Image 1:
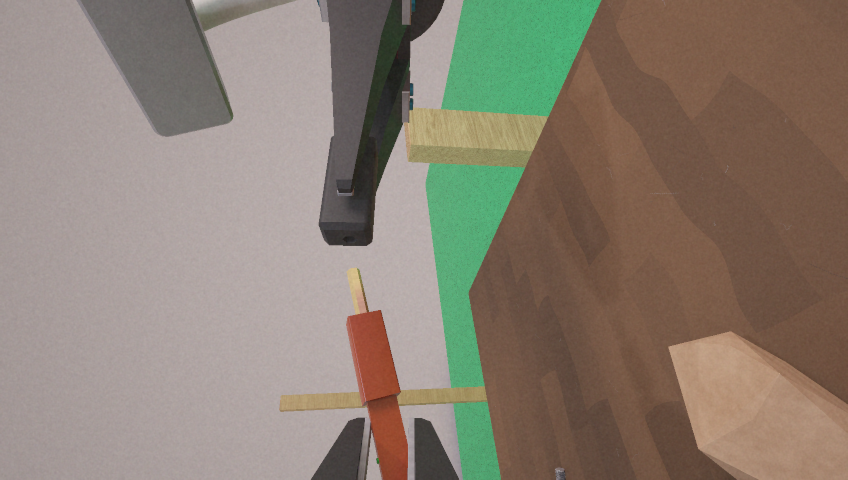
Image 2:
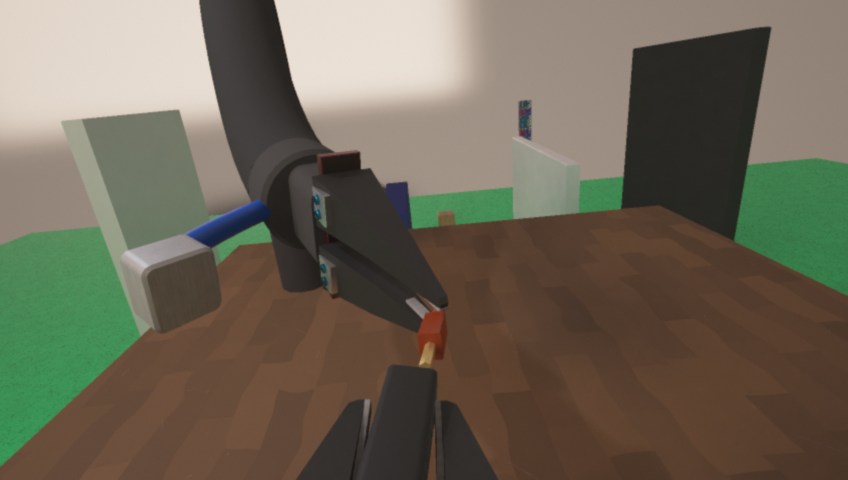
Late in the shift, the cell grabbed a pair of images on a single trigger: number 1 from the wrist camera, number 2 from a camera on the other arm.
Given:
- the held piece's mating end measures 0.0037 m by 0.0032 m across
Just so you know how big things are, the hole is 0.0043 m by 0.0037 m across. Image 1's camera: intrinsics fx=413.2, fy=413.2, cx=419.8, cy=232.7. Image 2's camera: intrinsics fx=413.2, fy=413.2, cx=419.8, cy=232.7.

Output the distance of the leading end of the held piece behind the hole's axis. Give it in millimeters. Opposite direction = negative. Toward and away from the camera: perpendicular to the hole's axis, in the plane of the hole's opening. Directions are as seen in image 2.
1.4
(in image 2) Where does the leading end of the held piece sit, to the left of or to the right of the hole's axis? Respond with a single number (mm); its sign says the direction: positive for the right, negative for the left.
1.4
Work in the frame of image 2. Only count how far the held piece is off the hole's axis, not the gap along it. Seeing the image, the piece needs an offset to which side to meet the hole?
The left
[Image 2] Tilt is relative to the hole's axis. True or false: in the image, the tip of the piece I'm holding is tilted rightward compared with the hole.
False
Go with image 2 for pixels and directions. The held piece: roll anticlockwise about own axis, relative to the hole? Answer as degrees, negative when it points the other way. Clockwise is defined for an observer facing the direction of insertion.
-10
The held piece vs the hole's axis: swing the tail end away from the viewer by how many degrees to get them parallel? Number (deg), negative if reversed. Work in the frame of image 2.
-16
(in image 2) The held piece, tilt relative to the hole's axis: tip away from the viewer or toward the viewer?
Toward
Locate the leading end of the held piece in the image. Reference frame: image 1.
x=352, y=270
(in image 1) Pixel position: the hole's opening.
x=349, y=239
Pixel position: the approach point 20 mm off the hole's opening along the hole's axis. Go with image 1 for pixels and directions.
x=343, y=305
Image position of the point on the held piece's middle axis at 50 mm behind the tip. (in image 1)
x=396, y=466
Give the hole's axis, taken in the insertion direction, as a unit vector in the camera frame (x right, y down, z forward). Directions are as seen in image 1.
[0.01, -0.88, 0.48]
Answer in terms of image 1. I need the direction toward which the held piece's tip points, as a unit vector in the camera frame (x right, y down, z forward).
[-0.27, -0.85, 0.45]
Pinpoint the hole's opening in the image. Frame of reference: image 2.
x=416, y=386
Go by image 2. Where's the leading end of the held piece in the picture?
x=425, y=367
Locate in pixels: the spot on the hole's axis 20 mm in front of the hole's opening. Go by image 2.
x=425, y=338
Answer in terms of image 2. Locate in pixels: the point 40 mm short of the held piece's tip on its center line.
x=437, y=319
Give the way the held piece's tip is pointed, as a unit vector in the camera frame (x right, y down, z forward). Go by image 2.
[-0.13, 0.14, -0.98]
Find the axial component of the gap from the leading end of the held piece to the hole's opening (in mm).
9.1 mm
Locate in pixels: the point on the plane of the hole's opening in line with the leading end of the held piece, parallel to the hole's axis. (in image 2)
x=421, y=391
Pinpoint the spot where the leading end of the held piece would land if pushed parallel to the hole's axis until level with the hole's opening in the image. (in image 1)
x=355, y=241
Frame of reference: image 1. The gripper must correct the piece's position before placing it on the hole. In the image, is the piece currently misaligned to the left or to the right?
To the right
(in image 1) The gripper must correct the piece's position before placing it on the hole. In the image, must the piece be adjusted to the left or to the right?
To the left
